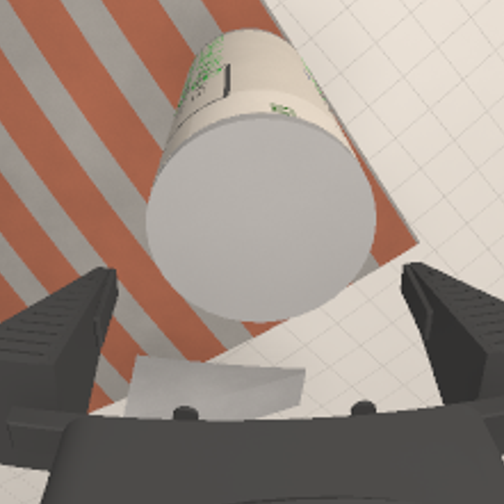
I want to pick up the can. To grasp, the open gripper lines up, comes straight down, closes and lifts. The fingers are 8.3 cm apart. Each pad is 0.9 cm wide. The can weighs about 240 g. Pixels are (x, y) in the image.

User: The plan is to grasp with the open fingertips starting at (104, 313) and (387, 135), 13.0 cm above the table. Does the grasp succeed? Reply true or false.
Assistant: true
